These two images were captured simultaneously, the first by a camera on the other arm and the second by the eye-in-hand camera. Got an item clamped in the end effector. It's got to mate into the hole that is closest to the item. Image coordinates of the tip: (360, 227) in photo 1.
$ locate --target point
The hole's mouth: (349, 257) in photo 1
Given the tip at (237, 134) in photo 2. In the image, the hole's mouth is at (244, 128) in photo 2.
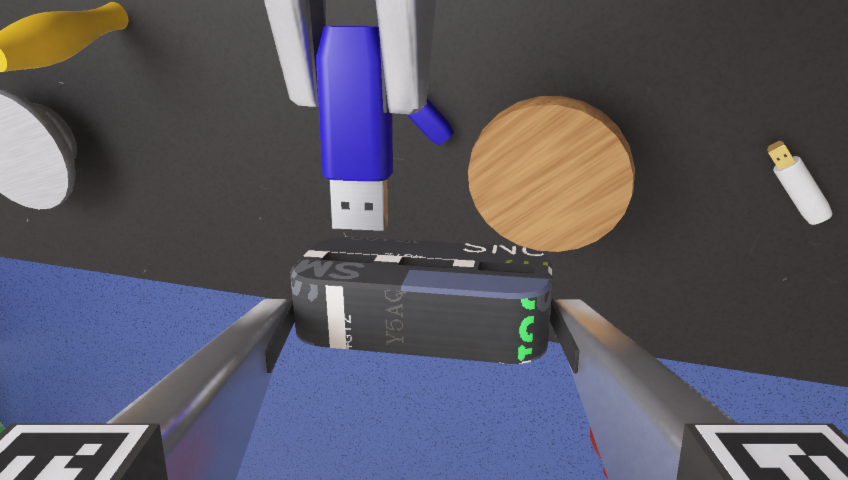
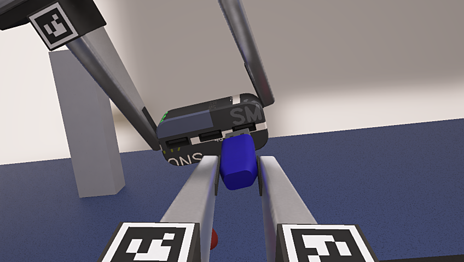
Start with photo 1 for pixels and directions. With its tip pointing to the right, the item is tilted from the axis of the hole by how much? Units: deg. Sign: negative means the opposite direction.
-1

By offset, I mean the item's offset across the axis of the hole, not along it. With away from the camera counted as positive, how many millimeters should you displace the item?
1.8 mm

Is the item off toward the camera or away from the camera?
toward the camera

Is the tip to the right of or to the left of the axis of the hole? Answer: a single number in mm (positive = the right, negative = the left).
+2.8

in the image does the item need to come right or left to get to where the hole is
left

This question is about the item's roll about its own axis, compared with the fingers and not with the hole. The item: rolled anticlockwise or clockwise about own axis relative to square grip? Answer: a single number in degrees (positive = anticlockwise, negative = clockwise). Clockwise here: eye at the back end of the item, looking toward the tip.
+16

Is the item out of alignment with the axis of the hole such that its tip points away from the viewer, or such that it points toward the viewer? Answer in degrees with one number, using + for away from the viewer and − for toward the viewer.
0

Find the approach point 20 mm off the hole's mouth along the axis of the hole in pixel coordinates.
(345, 174)

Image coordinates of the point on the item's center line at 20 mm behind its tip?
(357, 139)

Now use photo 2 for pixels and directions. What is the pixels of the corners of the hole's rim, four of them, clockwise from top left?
(231, 126), (254, 121), (256, 130), (233, 135)

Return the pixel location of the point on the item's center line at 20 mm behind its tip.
(238, 152)

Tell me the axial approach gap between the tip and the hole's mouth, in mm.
7.9

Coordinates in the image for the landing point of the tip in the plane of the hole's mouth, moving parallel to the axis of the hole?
(237, 128)

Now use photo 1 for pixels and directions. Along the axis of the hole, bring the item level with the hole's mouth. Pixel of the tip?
(361, 259)

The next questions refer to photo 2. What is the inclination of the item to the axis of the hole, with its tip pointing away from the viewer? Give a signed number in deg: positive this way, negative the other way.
-1

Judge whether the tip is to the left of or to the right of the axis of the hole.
left

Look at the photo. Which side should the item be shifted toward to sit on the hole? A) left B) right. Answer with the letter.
B
